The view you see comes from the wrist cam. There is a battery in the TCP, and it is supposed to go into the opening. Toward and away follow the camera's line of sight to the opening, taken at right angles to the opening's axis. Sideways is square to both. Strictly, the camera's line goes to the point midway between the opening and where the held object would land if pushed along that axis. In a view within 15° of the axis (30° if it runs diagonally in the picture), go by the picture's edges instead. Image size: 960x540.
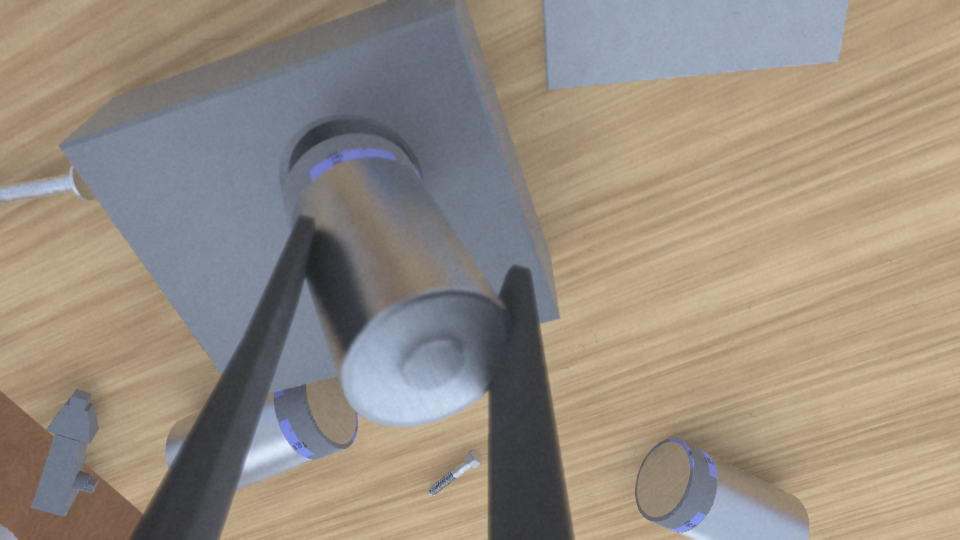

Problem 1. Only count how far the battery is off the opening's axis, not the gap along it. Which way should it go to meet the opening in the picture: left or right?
Left
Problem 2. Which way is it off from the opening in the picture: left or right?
Right
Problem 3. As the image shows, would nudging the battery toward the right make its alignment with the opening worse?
Yes
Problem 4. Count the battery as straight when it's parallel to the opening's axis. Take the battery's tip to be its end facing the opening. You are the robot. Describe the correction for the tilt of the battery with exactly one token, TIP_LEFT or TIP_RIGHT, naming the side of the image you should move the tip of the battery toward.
TIP_RIGHT
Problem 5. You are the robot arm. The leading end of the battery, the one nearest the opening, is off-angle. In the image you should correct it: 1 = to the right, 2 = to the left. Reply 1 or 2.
1
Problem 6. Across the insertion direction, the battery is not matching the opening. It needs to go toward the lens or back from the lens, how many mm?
Back from the lens, 4.0 mm.
